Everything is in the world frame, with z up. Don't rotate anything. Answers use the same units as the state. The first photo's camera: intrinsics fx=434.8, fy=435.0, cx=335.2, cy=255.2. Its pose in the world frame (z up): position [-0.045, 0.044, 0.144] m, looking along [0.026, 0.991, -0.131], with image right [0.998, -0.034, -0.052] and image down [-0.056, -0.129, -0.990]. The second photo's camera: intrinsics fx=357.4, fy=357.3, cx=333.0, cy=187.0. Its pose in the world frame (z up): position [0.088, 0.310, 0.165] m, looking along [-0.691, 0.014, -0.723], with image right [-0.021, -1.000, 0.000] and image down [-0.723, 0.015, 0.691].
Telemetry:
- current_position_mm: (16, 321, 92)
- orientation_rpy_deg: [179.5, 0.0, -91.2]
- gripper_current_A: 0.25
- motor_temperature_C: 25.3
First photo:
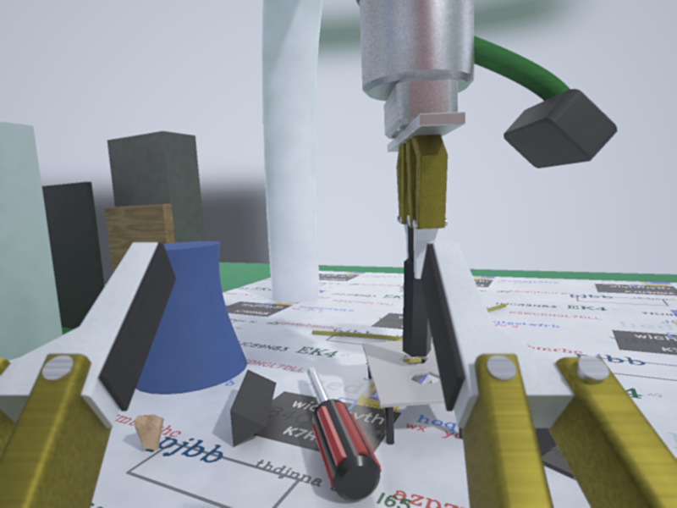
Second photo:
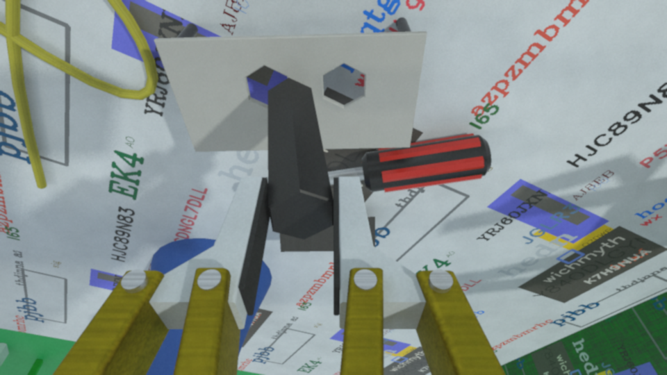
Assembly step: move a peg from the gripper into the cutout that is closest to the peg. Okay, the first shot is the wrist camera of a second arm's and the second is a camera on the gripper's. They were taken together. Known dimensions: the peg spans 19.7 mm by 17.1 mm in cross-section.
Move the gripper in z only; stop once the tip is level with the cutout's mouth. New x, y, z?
(16, 321, 82)

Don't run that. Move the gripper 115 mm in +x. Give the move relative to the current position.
(115, 0, 0)
